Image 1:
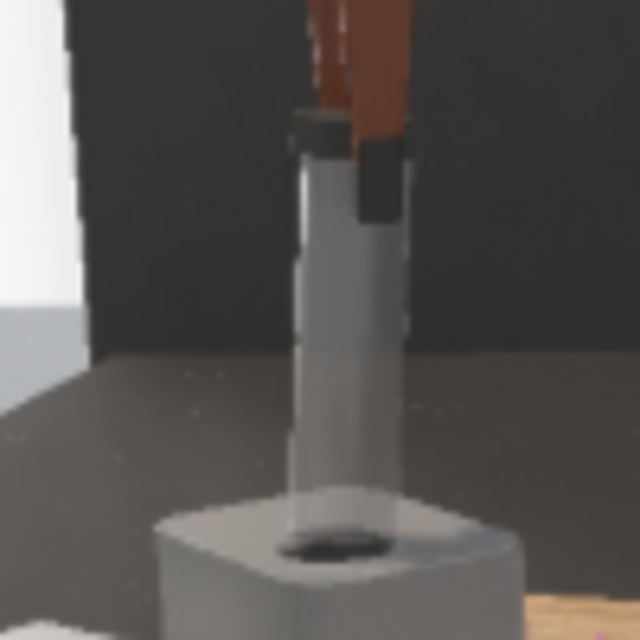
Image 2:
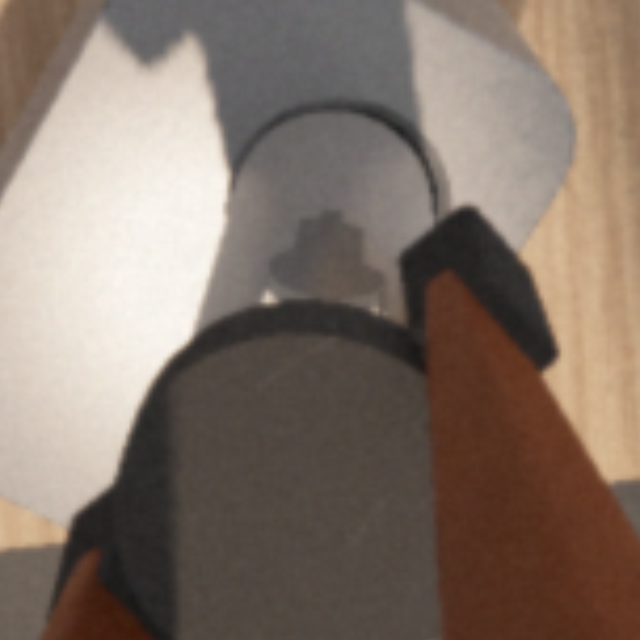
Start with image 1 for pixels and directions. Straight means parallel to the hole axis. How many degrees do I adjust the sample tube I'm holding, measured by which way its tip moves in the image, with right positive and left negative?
6°
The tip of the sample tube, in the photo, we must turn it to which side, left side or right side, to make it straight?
right
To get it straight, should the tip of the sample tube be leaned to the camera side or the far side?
Lean it 2° to the far side.
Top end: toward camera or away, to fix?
toward
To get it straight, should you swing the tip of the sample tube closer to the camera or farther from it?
farther
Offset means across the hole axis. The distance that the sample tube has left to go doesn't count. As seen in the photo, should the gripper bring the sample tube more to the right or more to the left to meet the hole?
It should bring it more to the left.
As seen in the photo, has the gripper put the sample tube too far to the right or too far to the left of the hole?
It has put it too far to the right.
